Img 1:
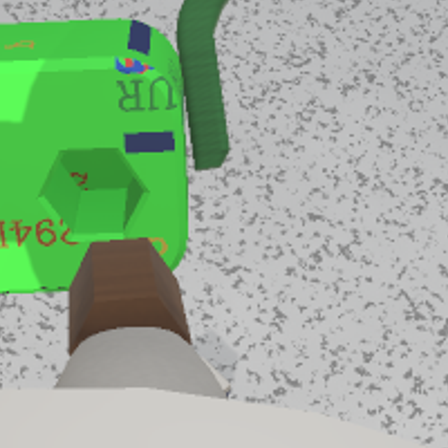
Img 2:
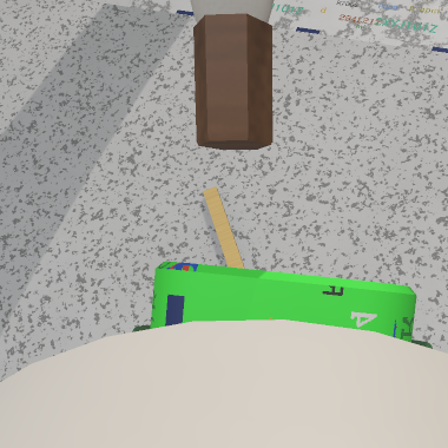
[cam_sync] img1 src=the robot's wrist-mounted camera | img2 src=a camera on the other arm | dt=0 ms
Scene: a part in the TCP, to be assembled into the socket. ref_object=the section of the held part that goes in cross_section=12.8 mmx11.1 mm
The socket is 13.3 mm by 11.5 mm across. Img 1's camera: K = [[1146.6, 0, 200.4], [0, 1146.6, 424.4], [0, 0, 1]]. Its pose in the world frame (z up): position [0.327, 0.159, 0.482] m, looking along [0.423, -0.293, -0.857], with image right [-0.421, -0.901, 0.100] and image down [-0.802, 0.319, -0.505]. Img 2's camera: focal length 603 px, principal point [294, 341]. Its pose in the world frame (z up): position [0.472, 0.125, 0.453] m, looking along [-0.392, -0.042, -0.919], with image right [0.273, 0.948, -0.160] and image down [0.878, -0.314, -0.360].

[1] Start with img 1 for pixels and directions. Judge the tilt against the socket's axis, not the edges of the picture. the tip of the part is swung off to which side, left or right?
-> left
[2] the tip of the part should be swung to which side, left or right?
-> right
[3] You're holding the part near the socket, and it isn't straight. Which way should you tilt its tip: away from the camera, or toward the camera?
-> toward
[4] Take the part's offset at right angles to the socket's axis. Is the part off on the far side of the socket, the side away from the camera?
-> Yes
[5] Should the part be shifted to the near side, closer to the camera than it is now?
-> Yes
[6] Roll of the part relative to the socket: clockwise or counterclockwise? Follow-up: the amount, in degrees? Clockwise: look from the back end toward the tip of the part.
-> 0°
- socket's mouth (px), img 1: [93, 195]
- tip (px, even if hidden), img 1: [123, 282]
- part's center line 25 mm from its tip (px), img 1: [133, 377]
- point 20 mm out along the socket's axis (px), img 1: [82, 265]
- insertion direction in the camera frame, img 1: [-0.01, -0.57, 0.82]
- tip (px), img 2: [234, 145]
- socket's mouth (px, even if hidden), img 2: [247, 272]
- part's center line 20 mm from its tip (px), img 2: [232, 15]
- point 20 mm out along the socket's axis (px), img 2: [259, 148]
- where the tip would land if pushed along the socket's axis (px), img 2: [222, 269]
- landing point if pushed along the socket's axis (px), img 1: [129, 208]
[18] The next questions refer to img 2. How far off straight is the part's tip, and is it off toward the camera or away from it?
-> 5°, away from the camera
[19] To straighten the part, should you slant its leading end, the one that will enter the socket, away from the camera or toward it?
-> toward
